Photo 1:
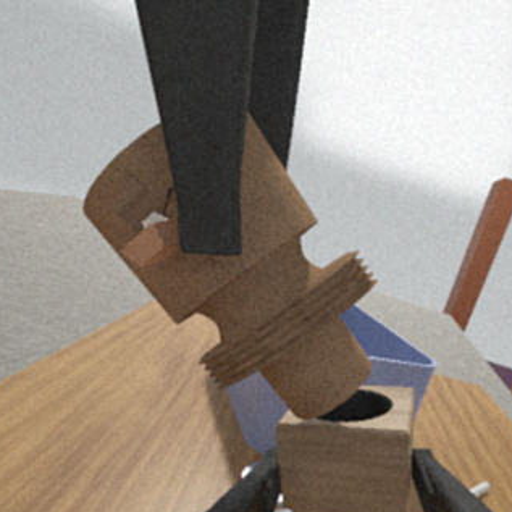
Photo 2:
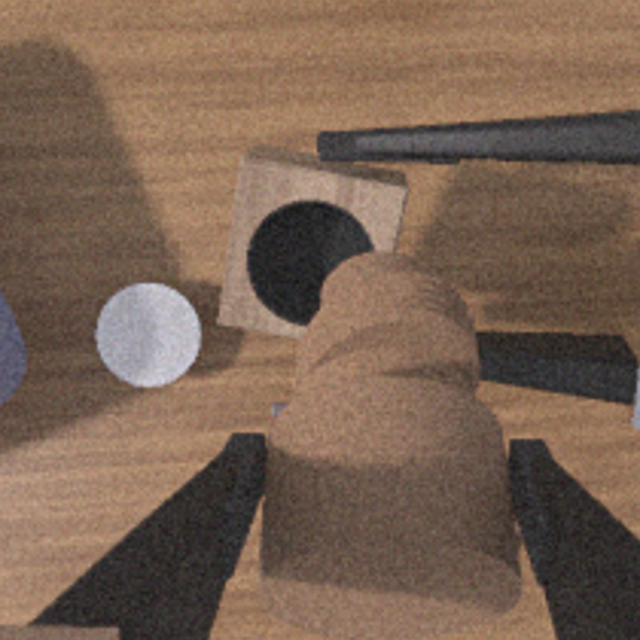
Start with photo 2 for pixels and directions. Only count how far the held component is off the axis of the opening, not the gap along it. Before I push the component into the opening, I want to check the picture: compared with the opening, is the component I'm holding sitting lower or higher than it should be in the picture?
lower
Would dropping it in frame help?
No
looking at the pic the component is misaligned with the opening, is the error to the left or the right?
to the right
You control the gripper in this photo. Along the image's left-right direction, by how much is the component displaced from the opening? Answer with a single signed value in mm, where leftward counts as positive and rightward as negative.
-17 mm
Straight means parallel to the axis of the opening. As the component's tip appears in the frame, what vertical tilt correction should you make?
Tip tilted down
